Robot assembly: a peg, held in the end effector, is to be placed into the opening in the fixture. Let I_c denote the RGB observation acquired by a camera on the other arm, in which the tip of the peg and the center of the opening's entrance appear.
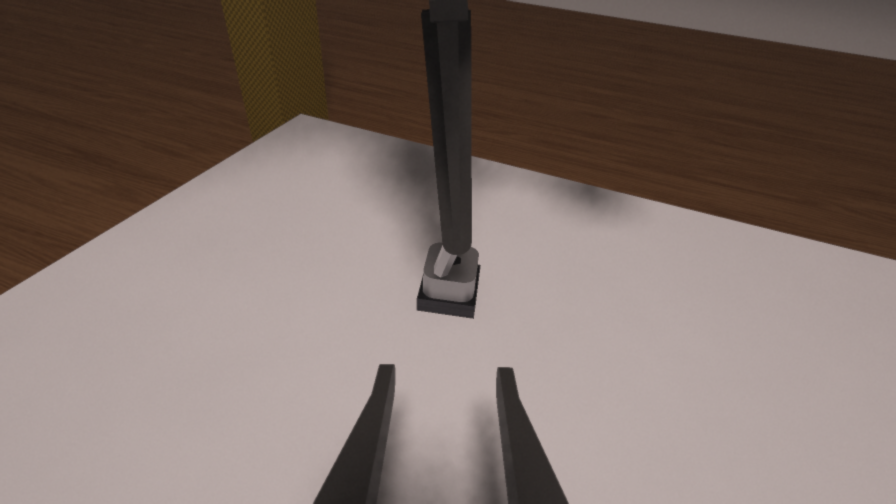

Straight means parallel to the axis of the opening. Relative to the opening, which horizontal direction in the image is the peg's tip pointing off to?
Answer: Left
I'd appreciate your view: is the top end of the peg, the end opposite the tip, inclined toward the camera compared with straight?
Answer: Yes
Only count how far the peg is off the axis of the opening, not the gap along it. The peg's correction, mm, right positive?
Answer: 6.5 mm
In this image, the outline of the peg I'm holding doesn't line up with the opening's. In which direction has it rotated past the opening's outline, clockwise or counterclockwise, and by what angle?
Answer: Counterclockwise, 9.3°.
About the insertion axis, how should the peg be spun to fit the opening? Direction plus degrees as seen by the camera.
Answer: CW 9.3°
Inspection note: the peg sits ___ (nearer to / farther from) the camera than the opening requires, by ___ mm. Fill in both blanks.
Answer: Nearer to, 12.6 mm
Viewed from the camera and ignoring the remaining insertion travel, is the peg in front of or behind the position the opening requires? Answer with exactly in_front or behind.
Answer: in_front
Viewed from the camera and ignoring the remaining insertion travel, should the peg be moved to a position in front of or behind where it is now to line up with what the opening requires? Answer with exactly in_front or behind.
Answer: behind
